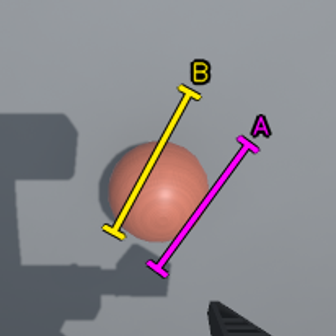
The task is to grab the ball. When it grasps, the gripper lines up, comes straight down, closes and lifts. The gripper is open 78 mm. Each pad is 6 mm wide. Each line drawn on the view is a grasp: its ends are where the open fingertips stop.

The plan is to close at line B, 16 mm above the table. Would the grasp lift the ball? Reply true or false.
true
